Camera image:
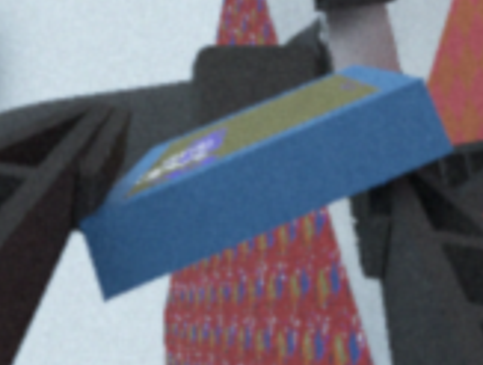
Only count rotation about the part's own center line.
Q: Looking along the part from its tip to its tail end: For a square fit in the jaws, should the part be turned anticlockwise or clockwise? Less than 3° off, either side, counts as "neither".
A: Anticlockwise
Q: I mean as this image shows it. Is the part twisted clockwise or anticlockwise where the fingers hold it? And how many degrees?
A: Anticlockwise, 30°
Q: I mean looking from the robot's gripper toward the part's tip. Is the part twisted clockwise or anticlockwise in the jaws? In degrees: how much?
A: Anticlockwise, 30°
